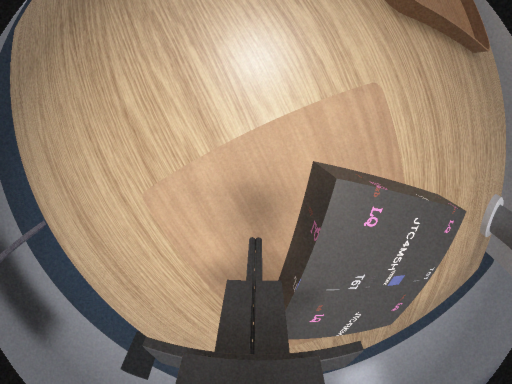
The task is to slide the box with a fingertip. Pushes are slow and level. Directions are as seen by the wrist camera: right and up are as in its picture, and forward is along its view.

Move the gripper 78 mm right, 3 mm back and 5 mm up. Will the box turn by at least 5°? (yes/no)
yes

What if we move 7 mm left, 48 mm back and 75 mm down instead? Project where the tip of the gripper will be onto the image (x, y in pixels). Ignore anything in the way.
[245, 350]

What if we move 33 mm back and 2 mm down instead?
[255, 258]

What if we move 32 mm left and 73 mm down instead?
[222, 312]

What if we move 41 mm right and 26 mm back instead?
[312, 250]
